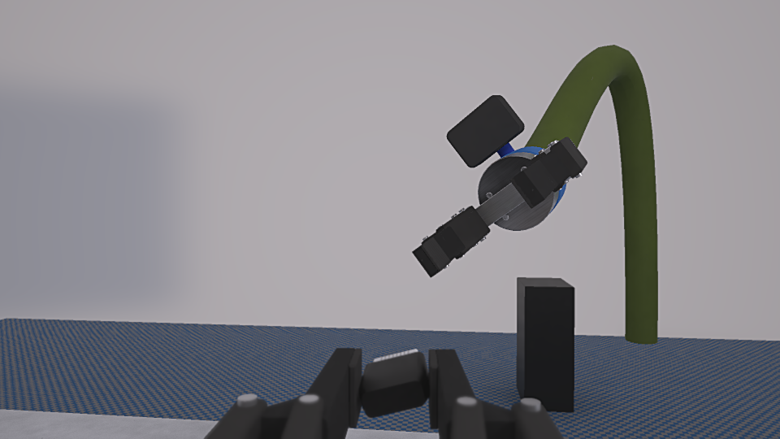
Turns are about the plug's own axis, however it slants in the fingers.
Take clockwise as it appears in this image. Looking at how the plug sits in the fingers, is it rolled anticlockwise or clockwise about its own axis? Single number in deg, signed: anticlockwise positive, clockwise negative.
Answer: 14
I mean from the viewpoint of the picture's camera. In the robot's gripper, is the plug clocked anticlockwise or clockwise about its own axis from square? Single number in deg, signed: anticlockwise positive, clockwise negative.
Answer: 14
